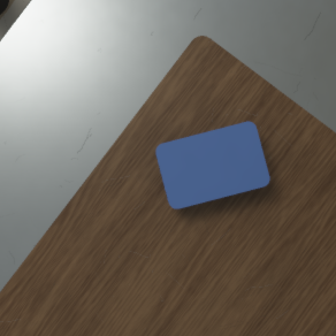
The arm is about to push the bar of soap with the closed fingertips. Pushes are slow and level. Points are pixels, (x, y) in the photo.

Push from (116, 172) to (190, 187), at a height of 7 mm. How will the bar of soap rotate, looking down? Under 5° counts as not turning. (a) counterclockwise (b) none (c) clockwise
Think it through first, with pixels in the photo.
In the photo, it goes mostly right.
The center of mass is at (211, 165).
The push's line passes below the center of mass.
Pushing right, below the center of mass, turns it counterclockwise.
Answer: a
